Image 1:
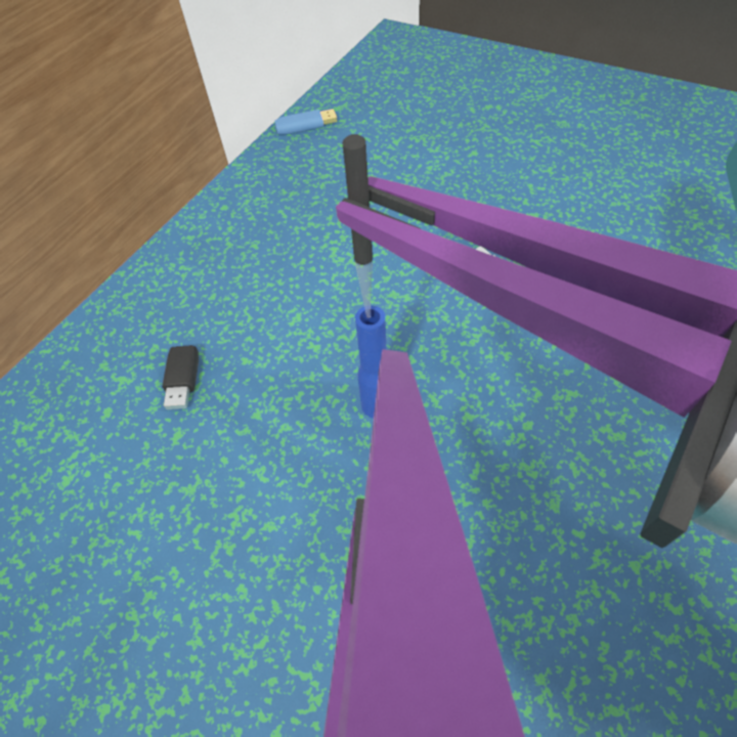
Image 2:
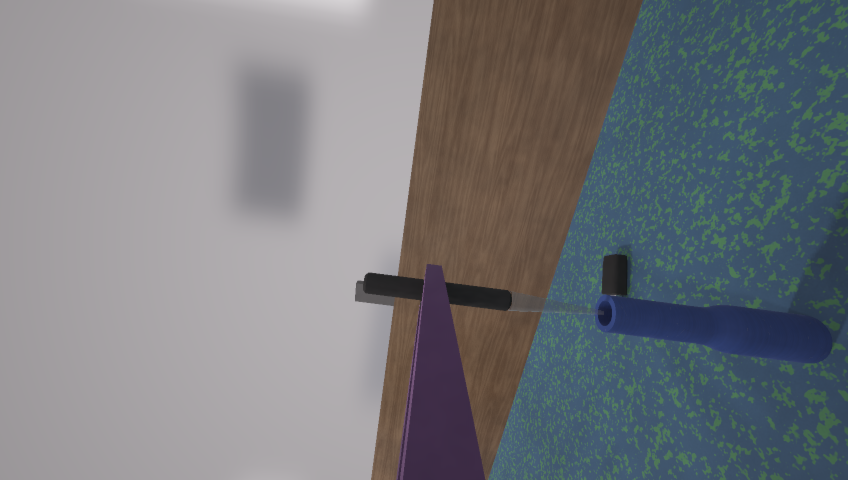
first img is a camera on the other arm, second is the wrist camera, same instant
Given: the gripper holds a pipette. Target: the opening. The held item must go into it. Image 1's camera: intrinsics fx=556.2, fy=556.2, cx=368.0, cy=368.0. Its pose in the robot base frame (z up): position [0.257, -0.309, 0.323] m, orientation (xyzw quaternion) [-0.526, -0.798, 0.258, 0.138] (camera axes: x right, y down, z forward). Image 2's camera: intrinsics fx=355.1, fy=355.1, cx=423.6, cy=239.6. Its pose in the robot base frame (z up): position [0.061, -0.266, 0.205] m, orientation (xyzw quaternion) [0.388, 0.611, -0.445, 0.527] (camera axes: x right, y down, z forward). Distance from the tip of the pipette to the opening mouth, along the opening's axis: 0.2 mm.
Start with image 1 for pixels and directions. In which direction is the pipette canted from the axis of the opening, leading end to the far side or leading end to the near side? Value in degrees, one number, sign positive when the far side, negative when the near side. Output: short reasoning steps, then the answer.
Leading end at (368, 316)
50 mm back along its center line: (361, 232)
If it were straight, that would be at (361, 232)
The difference has a component of 0.2 px to the near side
At about 1.85 px/mm, that's 0.2 / 1.85 = 0.1 mm
Its tail end leans asin(0.1 / 50) = 0° that way
Final answer: 0
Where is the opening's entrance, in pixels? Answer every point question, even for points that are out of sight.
(370, 316)
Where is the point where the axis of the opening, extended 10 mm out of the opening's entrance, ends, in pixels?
(368, 302)
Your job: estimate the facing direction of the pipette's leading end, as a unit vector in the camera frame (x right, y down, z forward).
[0.05, 0.55, 0.83]
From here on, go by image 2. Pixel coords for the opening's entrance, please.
(604, 313)
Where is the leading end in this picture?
(603, 312)
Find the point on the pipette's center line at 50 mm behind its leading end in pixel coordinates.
(470, 295)
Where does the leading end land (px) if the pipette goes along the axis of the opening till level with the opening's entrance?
(603, 312)
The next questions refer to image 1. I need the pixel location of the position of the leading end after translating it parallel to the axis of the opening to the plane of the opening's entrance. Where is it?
(368, 316)
